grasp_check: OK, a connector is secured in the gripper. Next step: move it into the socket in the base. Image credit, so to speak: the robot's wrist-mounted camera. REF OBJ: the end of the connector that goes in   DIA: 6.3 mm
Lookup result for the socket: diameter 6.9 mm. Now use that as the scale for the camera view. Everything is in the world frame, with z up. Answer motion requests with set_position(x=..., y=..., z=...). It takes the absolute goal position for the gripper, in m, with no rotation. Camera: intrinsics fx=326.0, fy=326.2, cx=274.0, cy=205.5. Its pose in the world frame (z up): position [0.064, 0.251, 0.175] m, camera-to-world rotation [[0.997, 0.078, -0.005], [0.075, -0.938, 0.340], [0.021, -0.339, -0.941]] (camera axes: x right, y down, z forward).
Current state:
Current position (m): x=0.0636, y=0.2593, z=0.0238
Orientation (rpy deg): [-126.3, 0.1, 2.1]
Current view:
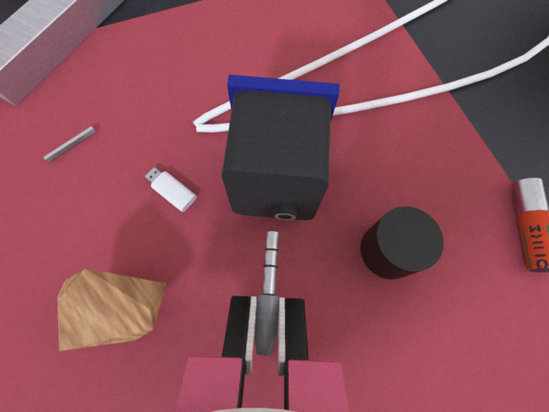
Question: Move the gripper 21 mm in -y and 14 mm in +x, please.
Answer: set_position(x=0.0776, y=0.2383, z=0.0238)
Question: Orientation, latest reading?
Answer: [-126.3, 0.1, 2.1]
